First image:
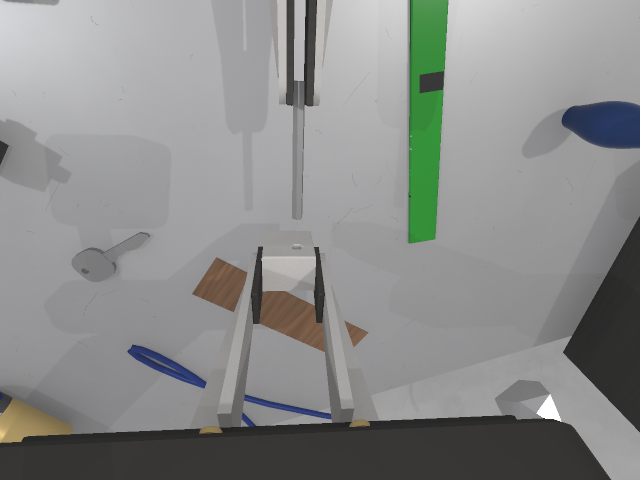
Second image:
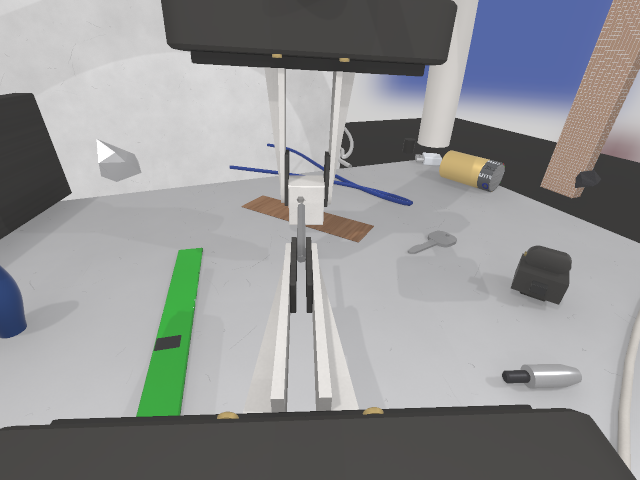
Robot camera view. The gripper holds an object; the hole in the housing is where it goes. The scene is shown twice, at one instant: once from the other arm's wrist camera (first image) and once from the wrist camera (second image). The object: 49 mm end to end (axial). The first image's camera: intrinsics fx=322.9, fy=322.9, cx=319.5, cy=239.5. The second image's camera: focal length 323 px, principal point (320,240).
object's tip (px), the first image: (297,218)
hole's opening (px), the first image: (296,246)
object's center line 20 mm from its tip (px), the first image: (297,167)
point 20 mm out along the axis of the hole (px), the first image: (297,202)
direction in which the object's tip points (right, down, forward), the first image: [-0.04, 0.91, 0.42]
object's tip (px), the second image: (301,206)
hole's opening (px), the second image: (300,200)
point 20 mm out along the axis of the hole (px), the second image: (300,217)
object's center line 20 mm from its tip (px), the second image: (301,224)
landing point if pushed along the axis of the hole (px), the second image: (301,194)
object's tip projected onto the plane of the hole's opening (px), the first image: (296,251)
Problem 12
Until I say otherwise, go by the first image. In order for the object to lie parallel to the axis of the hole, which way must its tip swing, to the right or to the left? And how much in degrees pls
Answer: 0°
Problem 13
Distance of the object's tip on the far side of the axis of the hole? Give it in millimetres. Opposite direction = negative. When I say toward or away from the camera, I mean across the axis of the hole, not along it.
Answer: -4.1
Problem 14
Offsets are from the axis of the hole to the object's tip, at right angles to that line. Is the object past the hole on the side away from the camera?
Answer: No
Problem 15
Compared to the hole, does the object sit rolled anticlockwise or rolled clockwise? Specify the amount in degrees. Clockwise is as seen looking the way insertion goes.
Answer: Unclear from this view: probably between 3° clockwise and 35° anticlockwise. A closer look or another angle would help.
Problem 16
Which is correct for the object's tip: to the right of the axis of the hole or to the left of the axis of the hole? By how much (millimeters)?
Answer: 0.2 mm left
